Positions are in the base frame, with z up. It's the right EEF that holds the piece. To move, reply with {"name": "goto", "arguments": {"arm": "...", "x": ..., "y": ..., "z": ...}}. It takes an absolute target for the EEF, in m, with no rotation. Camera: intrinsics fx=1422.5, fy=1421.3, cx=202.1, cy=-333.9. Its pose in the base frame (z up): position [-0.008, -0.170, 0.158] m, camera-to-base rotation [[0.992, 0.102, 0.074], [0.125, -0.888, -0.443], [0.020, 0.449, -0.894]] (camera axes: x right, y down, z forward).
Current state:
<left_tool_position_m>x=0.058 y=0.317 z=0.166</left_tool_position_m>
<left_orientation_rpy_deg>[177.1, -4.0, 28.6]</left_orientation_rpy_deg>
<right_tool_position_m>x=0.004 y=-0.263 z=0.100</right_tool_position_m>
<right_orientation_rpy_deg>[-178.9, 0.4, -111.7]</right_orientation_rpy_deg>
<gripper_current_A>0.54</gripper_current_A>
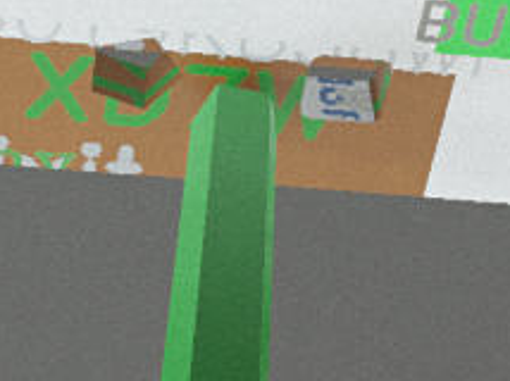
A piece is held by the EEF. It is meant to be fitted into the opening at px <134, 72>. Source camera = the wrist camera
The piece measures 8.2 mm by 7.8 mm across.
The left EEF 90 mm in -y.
{"name": "goto", "arguments": {"arm": "left", "x": 0.058, "y": 0.227, "z": 0.166}}
